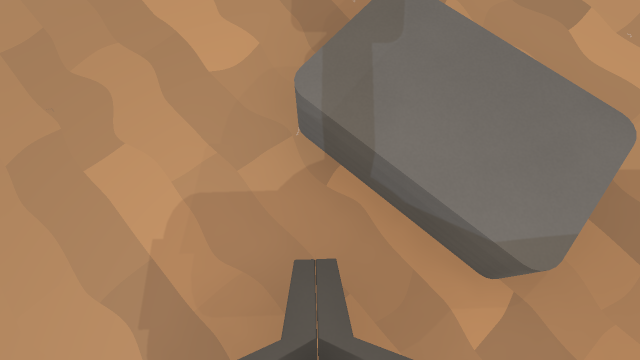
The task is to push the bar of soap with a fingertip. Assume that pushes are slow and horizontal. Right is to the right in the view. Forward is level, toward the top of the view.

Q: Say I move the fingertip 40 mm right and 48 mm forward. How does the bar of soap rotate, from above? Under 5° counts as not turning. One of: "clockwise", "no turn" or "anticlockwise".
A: no turn

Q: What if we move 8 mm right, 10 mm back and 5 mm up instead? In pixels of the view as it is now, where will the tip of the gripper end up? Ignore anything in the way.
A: [346, 326]

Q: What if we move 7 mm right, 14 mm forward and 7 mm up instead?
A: [341, 228]

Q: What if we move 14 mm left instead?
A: [266, 285]

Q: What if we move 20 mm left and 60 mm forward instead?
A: [257, 99]

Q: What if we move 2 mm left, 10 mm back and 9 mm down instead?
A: [309, 322]
